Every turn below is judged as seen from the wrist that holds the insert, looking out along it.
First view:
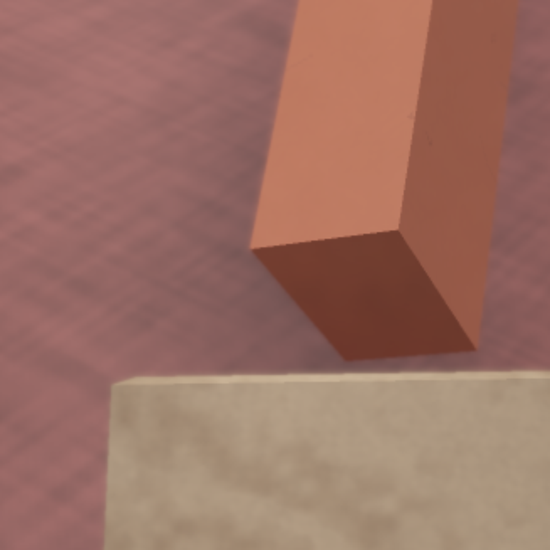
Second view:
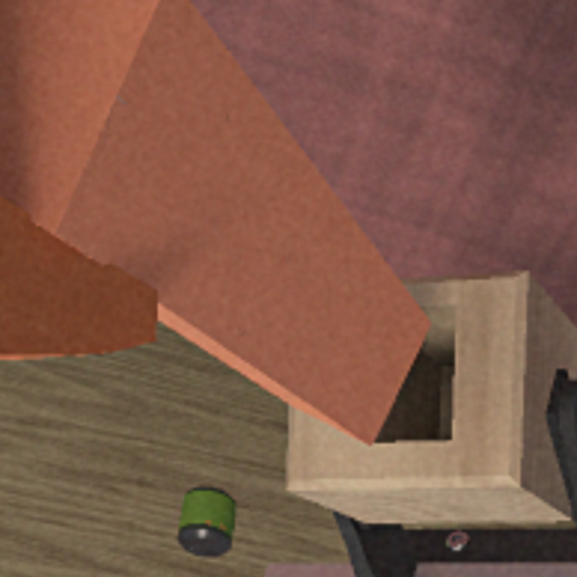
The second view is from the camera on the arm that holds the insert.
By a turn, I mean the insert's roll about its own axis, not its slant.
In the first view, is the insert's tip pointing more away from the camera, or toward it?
toward
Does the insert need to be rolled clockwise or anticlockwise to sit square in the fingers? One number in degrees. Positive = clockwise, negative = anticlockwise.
-25
